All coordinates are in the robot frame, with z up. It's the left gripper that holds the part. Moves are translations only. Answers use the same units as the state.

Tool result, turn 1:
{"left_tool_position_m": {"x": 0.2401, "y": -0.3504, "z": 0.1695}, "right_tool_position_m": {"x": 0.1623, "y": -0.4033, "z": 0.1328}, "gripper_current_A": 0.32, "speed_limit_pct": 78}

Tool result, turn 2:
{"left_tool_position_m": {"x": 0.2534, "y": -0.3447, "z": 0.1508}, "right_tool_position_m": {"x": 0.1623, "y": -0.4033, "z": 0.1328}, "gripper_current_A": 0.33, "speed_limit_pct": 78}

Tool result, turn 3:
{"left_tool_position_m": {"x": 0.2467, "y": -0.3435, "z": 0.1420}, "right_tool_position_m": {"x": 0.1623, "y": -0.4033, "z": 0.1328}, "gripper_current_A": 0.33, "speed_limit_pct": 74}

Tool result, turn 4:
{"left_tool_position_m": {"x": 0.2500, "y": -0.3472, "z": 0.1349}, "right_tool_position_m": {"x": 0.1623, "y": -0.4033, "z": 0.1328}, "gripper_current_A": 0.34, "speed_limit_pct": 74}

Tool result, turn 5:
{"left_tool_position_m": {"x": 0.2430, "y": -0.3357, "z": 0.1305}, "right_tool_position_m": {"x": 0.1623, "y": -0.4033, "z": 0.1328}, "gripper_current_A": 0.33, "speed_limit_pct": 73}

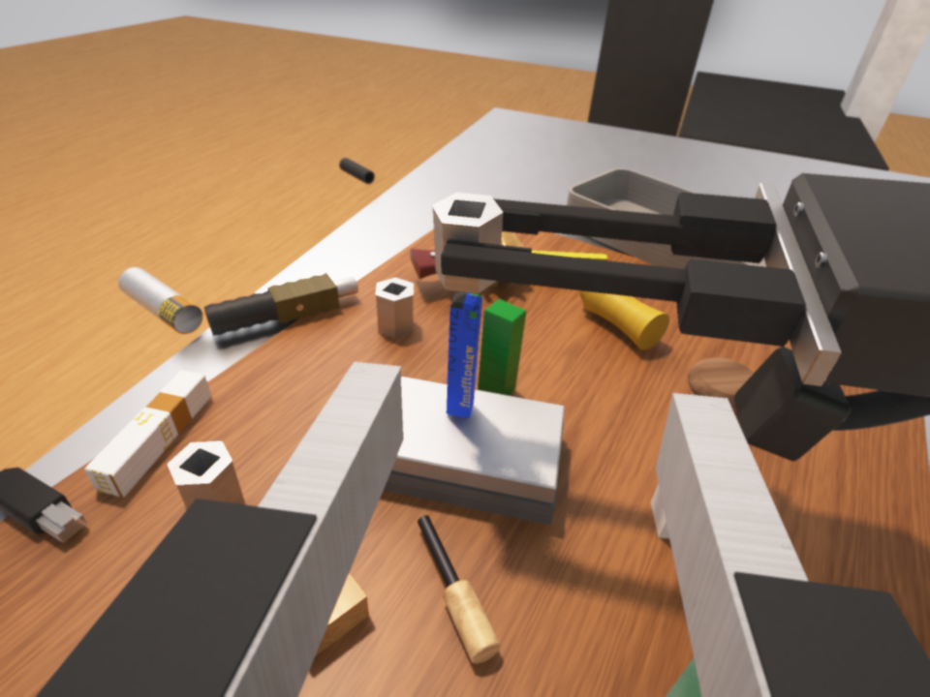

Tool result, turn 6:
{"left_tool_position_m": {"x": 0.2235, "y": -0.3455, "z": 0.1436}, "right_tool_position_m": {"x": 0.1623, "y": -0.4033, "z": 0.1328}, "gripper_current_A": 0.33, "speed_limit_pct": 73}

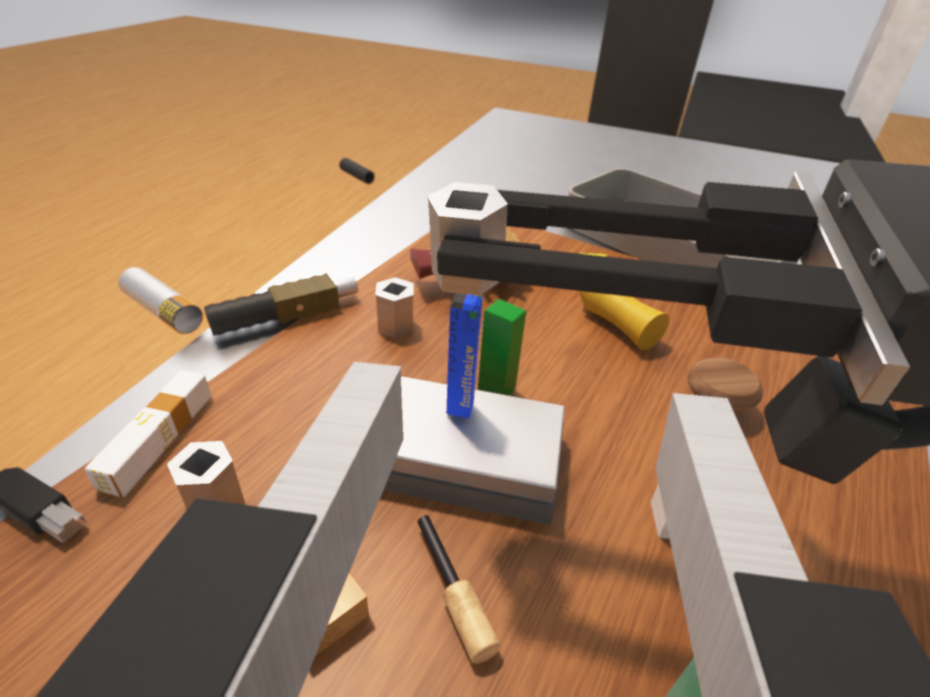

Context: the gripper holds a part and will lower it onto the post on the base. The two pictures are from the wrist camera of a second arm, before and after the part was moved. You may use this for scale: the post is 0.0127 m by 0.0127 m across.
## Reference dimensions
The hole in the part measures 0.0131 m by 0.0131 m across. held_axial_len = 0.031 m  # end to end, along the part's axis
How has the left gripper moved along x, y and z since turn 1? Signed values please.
{"x": -0.0166, "y": 0.0049, "z": -0.0259}
